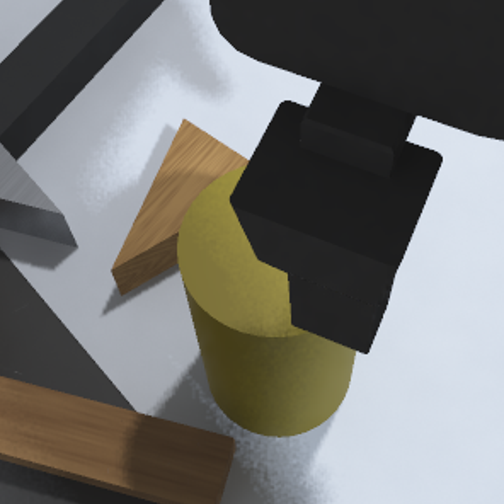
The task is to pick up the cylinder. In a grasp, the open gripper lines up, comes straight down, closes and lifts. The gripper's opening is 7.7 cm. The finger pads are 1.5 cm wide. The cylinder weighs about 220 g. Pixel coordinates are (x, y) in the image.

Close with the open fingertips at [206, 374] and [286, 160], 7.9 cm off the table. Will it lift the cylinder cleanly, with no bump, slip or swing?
Yes
